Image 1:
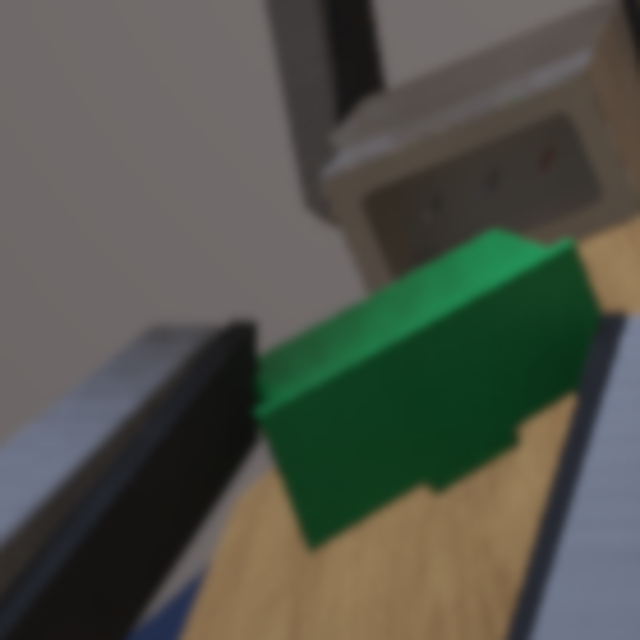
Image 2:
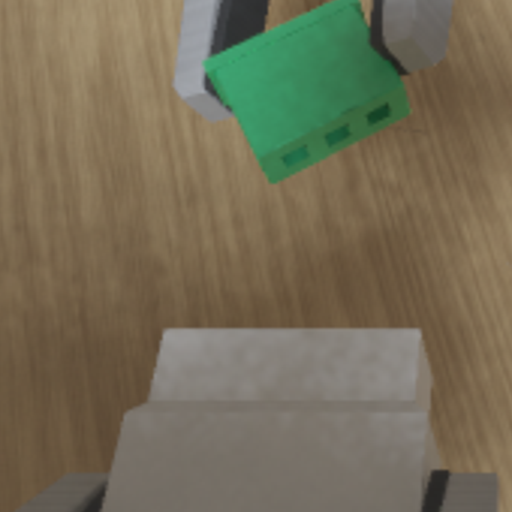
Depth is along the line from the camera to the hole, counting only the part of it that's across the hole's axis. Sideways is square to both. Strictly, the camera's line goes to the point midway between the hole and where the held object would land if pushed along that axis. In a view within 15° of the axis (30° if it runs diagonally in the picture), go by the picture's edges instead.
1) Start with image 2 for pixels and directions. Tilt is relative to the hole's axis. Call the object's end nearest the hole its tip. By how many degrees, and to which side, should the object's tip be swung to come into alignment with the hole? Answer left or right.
31 degrees, left
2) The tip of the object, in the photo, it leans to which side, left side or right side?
right
